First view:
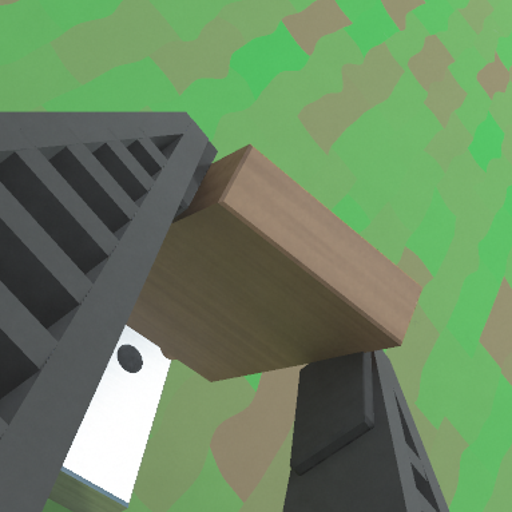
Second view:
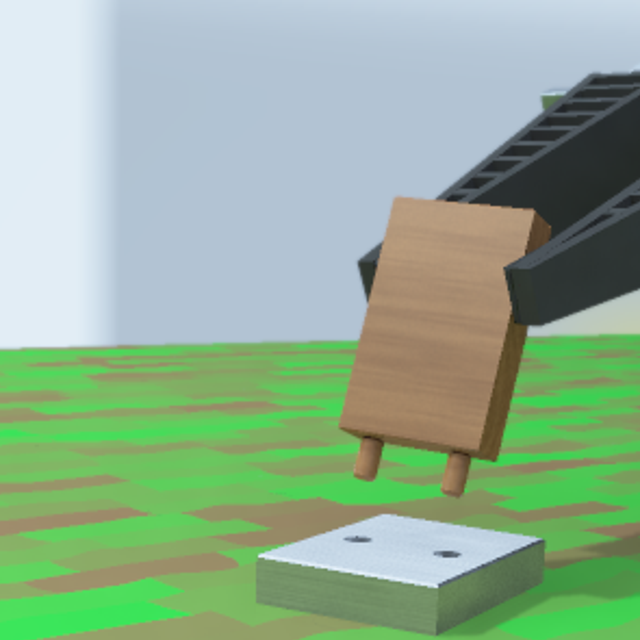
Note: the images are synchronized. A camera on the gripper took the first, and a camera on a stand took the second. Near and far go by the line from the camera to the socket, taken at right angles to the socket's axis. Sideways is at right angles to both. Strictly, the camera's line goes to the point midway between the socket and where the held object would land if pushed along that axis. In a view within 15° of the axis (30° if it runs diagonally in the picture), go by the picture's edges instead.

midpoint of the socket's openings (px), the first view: [86, 330]
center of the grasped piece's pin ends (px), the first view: [124, 316]
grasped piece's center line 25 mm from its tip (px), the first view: [198, 291]
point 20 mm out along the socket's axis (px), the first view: [154, 282]
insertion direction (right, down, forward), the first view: [-0.72, 0.46, 0.51]
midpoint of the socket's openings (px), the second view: [402, 546]
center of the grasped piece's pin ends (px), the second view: [406, 487]
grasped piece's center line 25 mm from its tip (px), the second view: [435, 367]
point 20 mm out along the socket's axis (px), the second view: [406, 447]
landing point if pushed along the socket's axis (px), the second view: [404, 543]
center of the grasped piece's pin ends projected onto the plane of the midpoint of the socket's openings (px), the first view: [86, 343]
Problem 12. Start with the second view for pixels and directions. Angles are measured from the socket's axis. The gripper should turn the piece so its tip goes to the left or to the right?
So the tip goes to the right.
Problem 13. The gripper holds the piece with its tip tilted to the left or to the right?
The tip is tilted to the left.
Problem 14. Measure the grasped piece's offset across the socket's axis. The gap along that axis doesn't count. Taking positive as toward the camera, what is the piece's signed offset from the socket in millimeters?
-2.6 mm
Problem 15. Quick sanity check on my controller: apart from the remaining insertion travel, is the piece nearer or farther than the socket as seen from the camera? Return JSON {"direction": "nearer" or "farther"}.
{"direction": "farther"}
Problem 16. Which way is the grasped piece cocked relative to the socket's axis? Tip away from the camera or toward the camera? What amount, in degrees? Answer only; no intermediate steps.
17° toward
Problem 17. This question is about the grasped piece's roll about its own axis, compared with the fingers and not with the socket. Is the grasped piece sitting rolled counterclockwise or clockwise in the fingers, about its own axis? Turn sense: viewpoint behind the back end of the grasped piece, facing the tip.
counterclockwise
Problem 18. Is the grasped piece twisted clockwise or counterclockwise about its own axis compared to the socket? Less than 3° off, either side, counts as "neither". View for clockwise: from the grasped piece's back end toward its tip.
neither
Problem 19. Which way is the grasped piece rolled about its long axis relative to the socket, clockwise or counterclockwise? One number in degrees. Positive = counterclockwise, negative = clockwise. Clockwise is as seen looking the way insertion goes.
-1
